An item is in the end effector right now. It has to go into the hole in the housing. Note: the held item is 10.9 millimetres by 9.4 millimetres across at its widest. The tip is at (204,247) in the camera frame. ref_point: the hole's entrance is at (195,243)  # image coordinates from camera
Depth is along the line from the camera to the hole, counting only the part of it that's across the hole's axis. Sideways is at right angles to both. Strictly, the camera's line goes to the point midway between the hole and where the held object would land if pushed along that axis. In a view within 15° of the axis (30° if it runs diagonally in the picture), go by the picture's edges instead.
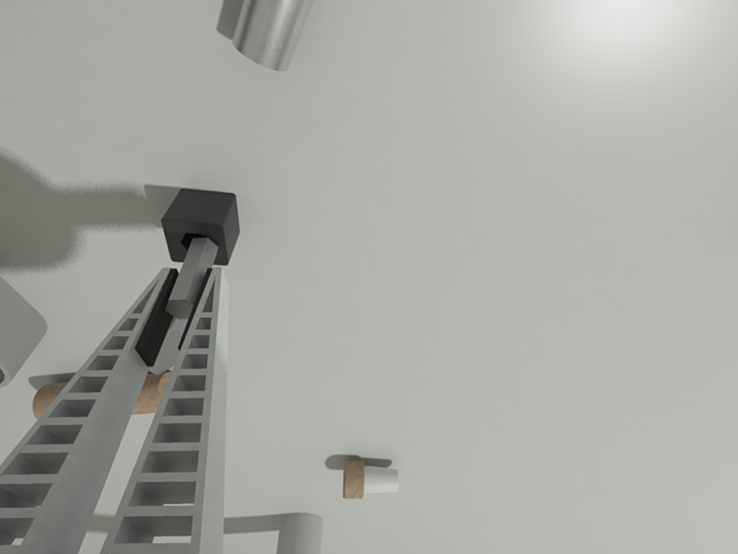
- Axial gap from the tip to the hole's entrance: 1.6 mm
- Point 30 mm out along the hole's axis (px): (168,299)
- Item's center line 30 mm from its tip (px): (183,306)
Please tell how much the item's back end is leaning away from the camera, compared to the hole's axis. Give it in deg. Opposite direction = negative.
0.8
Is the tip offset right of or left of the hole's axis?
Right
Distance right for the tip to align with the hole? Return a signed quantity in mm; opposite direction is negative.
-3.2
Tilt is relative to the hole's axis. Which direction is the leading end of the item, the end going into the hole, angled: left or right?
left
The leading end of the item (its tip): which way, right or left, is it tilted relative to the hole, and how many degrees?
Left, 3.1°
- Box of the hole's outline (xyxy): [180, 232, 210, 254]
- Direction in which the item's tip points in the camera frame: [-0.06, -0.69, 0.72]
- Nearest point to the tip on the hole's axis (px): (194,246)
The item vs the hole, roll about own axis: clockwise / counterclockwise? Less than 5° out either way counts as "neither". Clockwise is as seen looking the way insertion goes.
Counterclockwise
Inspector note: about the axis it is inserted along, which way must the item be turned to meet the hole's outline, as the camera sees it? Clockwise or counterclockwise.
clockwise
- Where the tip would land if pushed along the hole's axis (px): (205,245)
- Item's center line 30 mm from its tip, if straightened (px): (178,304)
